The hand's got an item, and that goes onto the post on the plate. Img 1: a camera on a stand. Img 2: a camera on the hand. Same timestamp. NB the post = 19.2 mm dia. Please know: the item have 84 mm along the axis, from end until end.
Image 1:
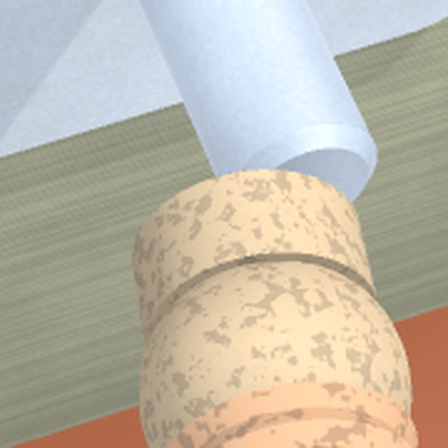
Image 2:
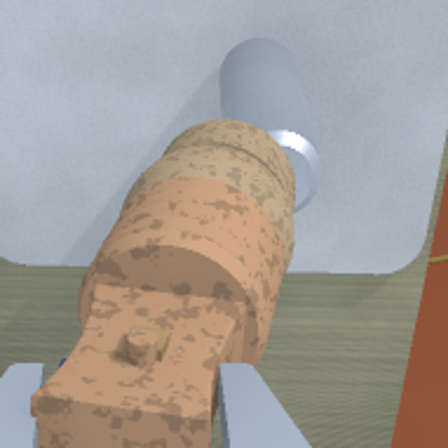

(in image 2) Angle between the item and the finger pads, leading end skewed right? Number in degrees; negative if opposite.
14
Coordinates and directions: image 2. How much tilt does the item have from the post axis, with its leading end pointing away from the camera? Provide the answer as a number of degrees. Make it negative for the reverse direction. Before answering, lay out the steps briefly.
Leading end at (225, 187)
50 mm back along its center line: (173, 313)
If it were straight, that would be at (233, 332)
The difference has a component of 22.0 px closer to the camera
At about 5.52 px/mm, that's 22.0 / 5.52 = 4.0 mm
Its tail end leans asin(4.0 / 50) = 5° that way, so its leading end points farther from the camera
So: 5
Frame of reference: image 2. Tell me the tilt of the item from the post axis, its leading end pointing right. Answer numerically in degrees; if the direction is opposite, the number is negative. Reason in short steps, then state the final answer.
Leading end at (225, 187)
50 mm back along its center line: (173, 313)
If it were straight, that would be at (233, 332)
The difference has a component of 57.3 px left
At about 6.57 px/mm, that's 57.3 / 6.57 = 8.7 mm
Its tail end leans asin(8.7 / 50) = 10° that way, so its leading end points right
So: 10
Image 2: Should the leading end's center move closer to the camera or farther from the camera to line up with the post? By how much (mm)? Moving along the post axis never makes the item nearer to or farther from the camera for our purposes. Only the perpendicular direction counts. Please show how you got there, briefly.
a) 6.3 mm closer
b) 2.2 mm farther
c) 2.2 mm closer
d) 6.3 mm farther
Image 2: leading end at (225, 187), post at (273, 180)
Image 1: leading end at (245, 243), post at (309, 190)
Let g be the gap along the axis, d the offset away from image 2's camera, and s the offset to the right in image 2
s ≈ -9.6 mm
In image 2 it looks -0.3 mm out along the axis: 0.43 g + 0.9 d + 0.05 s = -0.3
In image 1 it looks 2.6 mm out along the axis: 0.83 g + 0.56 d + 0.04 s = 2.6
Solving: g = 5.1 mm, d = -2.2 mm
So: b
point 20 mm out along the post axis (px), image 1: (368, 319)
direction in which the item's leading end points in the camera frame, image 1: [-0.17, -0.69, 0.70]
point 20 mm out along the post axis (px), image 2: (281, 228)
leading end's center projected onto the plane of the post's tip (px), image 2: (224, 176)
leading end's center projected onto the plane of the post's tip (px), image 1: (232, 211)
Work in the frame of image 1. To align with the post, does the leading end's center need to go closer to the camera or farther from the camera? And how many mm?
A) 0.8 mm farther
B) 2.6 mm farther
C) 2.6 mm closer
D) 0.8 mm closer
B
